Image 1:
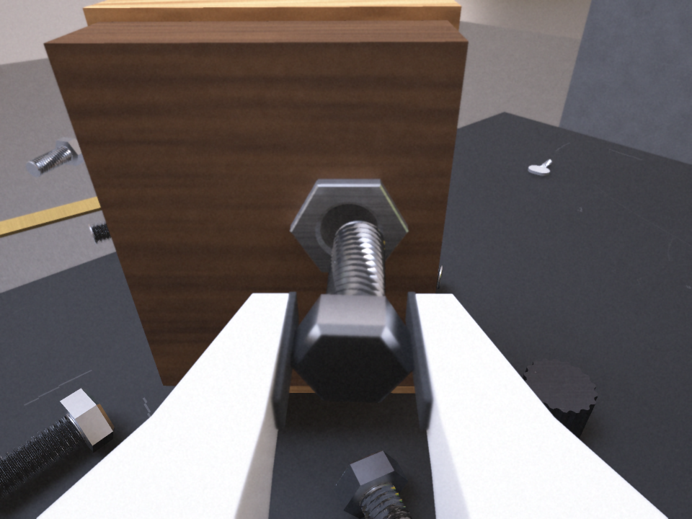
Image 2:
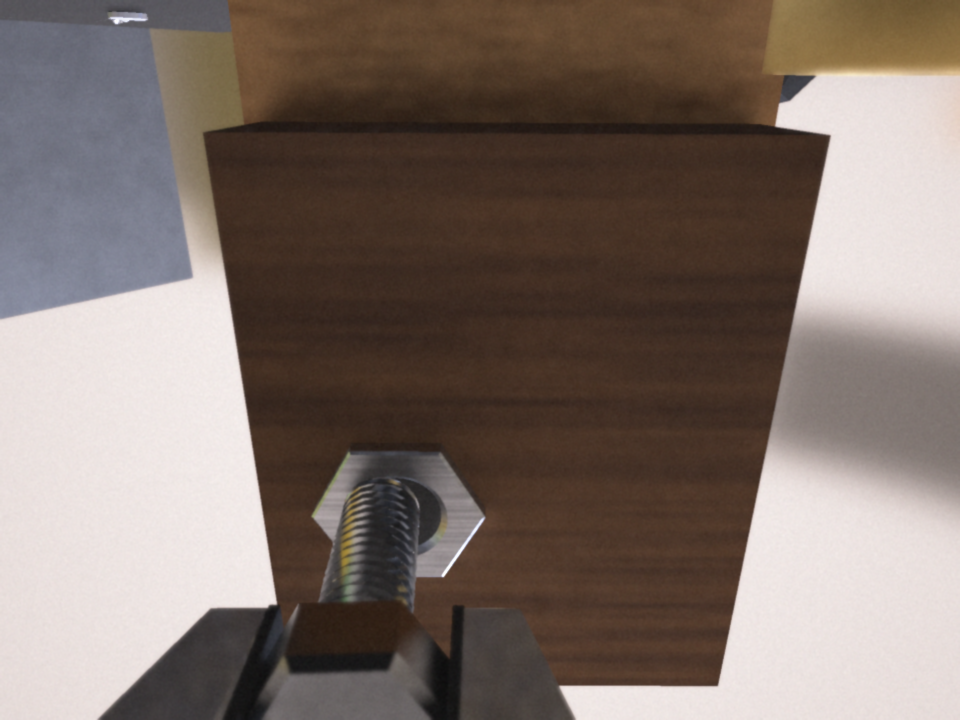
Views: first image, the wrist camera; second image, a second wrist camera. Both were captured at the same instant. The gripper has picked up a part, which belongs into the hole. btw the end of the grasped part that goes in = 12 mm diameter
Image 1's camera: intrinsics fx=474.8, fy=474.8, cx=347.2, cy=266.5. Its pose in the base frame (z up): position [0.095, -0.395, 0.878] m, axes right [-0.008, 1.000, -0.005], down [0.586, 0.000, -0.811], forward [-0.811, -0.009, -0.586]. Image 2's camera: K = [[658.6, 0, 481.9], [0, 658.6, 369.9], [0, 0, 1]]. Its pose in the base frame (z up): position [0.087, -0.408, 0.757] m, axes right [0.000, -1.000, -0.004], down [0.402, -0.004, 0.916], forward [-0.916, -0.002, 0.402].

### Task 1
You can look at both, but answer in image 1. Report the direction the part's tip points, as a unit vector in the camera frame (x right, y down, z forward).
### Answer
[0.05, -0.60, 0.80]
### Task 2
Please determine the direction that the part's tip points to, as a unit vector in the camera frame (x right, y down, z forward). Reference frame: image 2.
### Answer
[-0.05, -0.39, 0.92]
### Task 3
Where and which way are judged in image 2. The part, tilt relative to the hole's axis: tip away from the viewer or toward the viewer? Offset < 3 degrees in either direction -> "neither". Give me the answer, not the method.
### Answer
neither
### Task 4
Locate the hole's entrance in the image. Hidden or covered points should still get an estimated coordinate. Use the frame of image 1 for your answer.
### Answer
[349, 232]
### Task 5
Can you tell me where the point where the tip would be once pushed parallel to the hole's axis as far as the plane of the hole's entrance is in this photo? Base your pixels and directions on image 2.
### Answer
[382, 506]
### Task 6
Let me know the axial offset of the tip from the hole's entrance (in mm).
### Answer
0.4 mm
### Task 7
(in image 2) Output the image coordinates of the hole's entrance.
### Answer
[398, 518]
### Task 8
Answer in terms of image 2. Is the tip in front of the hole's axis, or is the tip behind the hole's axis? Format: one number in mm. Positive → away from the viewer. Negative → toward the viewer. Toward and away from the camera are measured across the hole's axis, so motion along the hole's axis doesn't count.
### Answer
-1.6
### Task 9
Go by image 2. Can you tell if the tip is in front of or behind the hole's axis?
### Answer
In front
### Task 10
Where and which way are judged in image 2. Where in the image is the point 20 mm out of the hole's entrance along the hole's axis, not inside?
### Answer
[379, 612]
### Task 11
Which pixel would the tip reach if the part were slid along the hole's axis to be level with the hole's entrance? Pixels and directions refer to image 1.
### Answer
[359, 240]
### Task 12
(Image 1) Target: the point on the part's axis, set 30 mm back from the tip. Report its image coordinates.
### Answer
[353, 332]
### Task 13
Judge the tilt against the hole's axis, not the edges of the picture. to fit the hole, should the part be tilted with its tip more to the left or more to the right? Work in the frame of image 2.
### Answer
right
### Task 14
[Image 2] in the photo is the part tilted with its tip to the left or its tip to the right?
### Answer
left
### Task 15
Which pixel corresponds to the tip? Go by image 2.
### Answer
[382, 508]
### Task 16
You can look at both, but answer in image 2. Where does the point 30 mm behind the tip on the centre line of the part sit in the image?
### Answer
[357, 662]
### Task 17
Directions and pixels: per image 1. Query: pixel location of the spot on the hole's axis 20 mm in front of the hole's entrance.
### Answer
[348, 286]
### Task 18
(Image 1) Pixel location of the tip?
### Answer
[359, 241]
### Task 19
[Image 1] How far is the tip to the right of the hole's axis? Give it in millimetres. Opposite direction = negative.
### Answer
+2.3
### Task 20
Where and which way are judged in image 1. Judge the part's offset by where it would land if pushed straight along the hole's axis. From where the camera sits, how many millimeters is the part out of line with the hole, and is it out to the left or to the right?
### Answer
2.3 mm, to the right
